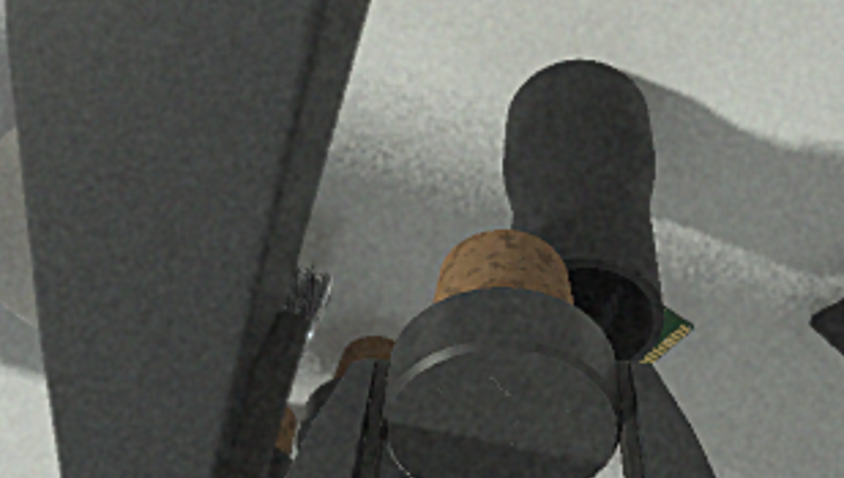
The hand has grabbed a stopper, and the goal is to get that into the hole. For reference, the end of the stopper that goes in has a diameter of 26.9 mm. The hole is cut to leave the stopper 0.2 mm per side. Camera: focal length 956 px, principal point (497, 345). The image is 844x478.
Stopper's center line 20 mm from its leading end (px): (502, 355)
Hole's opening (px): (584, 322)
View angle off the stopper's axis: 38°
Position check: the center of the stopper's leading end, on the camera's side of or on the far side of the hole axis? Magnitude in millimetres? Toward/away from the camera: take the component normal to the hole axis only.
14.0 mm to the camera's side
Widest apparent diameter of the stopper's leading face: 129 px
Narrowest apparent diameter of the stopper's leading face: 102 px
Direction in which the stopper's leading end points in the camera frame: [0.01, -0.66, 0.75]
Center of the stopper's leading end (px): (503, 283)
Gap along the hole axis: 5.5 mm
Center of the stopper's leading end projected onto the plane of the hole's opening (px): (504, 265)
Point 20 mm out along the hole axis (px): (587, 393)
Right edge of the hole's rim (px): (653, 323)
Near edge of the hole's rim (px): (587, 267)
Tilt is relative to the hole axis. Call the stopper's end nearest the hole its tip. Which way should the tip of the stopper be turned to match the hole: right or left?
Right
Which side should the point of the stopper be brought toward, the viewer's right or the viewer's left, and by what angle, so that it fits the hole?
The viewer's right, 2°
